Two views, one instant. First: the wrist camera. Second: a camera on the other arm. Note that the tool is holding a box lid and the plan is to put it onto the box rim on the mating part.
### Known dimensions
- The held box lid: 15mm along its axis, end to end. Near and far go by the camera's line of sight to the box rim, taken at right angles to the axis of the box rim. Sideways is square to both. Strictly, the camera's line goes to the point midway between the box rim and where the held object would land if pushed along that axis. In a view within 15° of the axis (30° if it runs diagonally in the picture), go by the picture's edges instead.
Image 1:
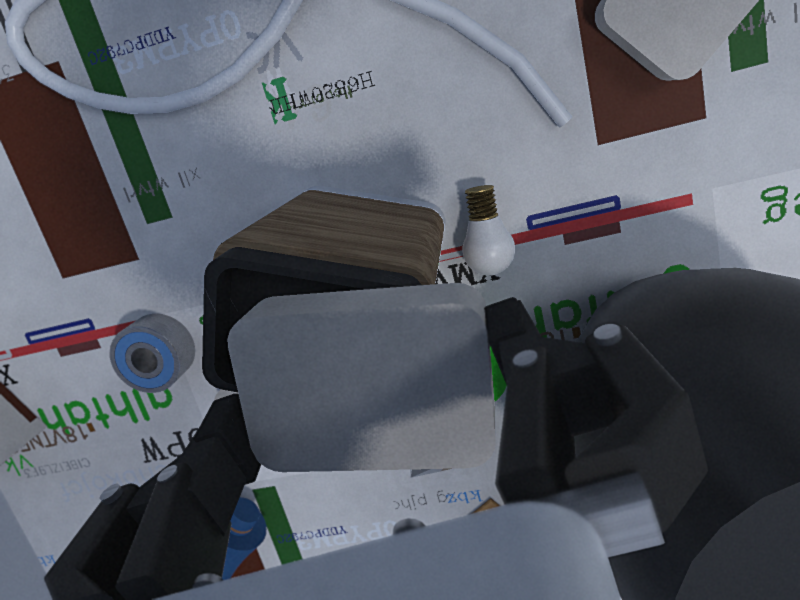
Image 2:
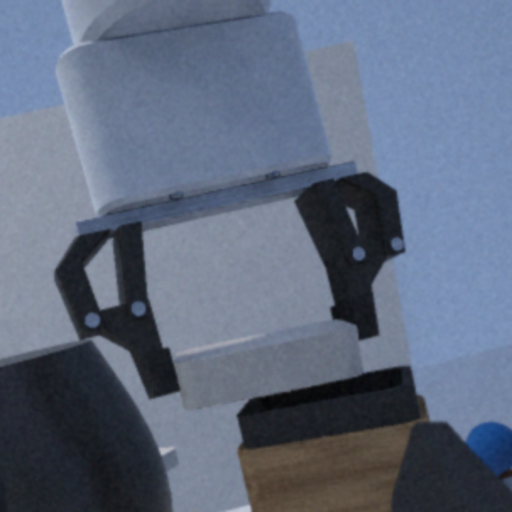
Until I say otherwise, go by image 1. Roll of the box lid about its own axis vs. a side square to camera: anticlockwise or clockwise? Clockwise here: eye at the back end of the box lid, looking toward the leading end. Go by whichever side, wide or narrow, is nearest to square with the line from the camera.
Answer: anticlockwise

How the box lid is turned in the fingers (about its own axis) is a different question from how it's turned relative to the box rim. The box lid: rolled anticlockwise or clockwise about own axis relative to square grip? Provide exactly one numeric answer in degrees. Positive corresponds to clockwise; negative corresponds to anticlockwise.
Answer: 16

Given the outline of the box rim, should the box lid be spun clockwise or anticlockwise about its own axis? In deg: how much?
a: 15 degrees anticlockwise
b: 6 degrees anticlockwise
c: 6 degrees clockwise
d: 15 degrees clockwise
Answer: d

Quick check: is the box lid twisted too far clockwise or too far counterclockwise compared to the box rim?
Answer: counterclockwise
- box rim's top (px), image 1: [307, 340]
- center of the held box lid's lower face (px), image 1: [373, 365]
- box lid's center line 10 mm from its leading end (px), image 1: [365, 383]
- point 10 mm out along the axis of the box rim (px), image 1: [297, 356]
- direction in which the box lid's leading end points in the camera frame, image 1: [0.14, -0.32, 0.94]
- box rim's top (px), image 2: [325, 390]
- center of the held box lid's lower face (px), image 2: [268, 383]
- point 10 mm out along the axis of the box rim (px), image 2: [319, 361]
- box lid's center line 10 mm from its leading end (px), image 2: [263, 355]
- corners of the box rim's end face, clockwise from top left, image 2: [254, 393], [410, 363], [415, 385], [233, 418]
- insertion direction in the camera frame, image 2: [0.23, 0.95, 0.20]
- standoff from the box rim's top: 5.5 mm
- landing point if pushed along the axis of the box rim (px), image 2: [272, 399]
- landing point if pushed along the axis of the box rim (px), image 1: [376, 356]

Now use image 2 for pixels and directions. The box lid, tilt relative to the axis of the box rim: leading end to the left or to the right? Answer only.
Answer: left

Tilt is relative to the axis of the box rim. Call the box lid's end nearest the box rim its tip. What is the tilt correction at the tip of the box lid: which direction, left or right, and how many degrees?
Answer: Right, 2°
